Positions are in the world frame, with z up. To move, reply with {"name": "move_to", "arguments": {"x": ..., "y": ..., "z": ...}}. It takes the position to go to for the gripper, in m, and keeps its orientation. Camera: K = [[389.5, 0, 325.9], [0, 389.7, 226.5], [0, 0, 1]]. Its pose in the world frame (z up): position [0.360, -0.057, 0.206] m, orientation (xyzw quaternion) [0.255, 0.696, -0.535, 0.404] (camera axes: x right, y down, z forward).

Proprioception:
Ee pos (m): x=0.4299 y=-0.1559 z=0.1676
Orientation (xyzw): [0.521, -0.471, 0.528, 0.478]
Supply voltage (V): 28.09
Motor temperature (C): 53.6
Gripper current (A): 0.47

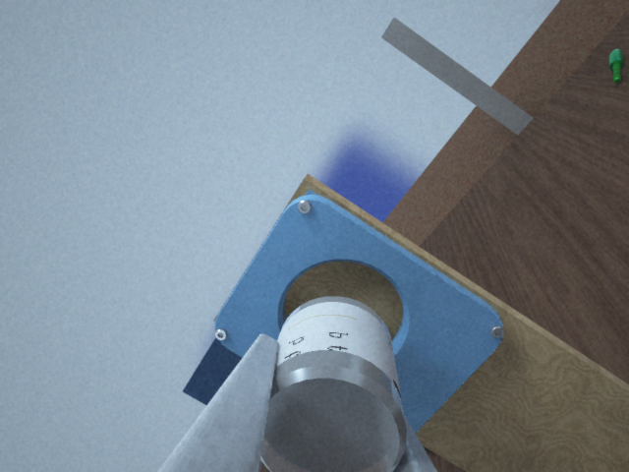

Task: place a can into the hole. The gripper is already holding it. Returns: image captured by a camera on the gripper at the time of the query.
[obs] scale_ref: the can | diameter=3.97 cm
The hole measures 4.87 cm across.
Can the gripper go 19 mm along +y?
{"name": "move_to", "arguments": {"x": 0.4299, "y": -0.1369, "z": 0.1676}}

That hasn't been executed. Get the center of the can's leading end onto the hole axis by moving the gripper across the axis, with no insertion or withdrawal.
{"name": "move_to", "arguments": {"x": 0.4285, "y": -0.1559, "z": 0.1660}}
